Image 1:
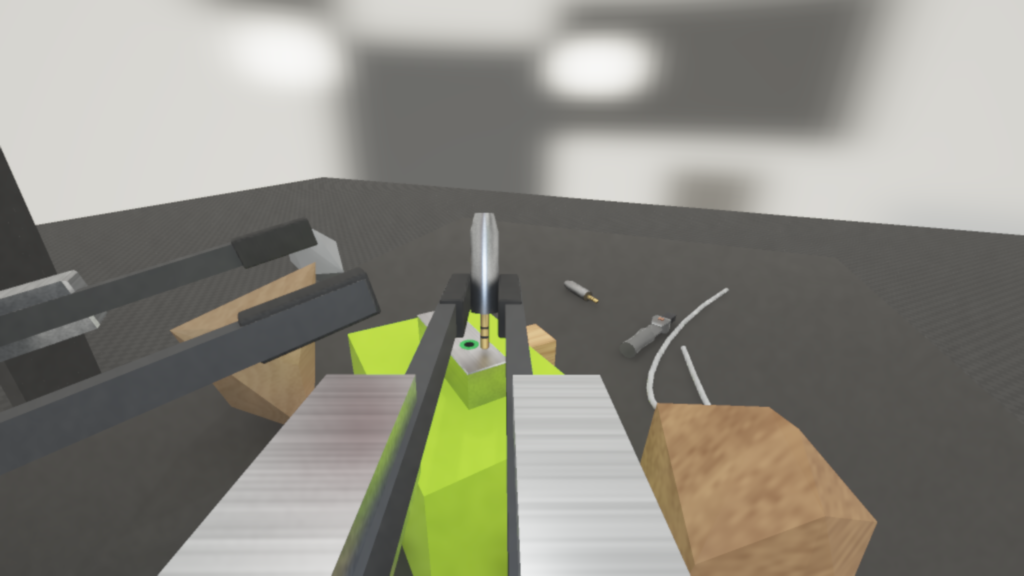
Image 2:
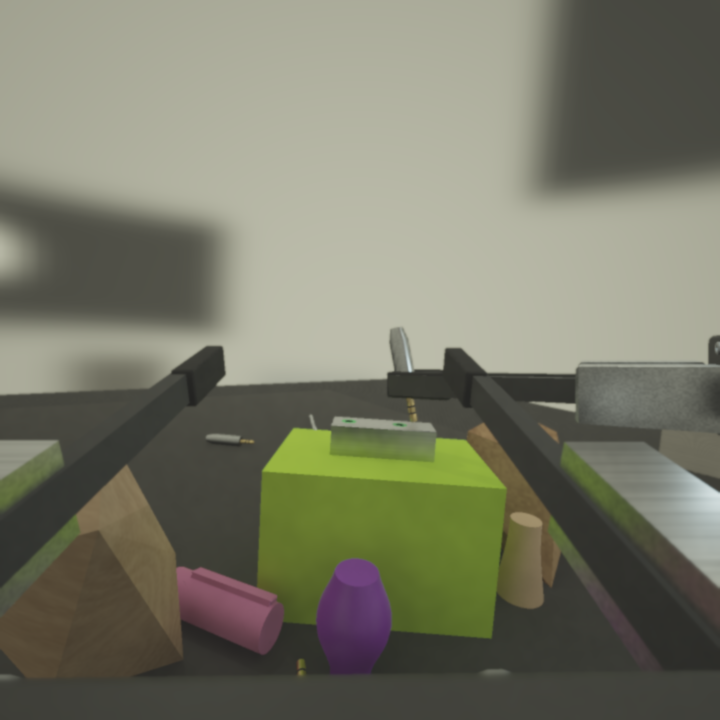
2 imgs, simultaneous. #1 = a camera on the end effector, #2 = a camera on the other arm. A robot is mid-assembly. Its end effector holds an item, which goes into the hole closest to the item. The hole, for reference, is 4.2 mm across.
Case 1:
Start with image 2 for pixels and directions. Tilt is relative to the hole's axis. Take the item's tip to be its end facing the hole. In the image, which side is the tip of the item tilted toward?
Right

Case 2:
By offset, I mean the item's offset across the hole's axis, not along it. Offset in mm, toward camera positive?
-4 mm

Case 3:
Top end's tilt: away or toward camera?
away

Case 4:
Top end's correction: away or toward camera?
toward

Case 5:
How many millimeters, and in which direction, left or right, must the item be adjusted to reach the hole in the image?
7 mm, left
